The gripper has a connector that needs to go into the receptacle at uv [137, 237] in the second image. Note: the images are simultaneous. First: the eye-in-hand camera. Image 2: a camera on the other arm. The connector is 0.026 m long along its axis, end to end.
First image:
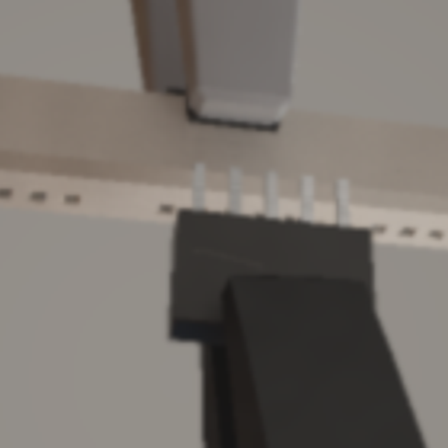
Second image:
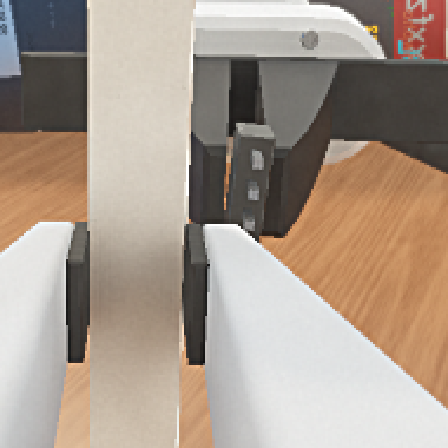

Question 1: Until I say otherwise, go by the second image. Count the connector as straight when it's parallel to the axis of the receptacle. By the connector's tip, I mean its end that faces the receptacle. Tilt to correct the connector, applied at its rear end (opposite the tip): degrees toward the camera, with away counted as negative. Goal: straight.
4°
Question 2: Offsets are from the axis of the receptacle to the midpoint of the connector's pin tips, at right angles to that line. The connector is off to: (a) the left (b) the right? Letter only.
b
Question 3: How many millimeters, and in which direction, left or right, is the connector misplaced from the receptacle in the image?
17.6 mm, right
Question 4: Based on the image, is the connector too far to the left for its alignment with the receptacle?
No
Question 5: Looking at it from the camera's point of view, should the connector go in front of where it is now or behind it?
behind
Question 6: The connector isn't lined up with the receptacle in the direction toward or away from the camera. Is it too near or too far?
Too near
